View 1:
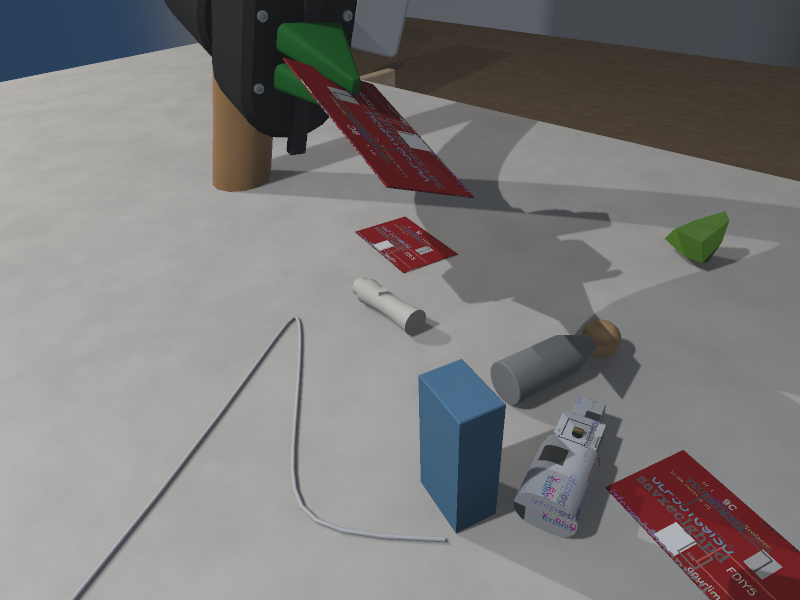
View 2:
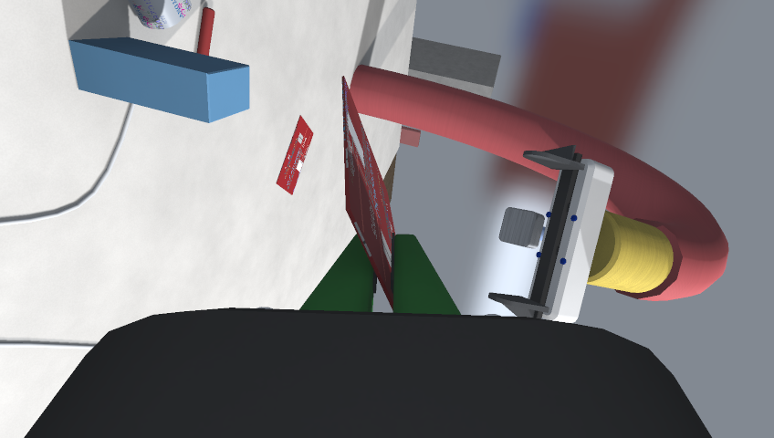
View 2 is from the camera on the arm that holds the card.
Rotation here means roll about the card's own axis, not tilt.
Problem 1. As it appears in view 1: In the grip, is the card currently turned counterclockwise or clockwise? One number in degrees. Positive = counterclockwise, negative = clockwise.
-18
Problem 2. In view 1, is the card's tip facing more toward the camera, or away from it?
Toward
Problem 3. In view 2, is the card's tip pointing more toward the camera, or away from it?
Away
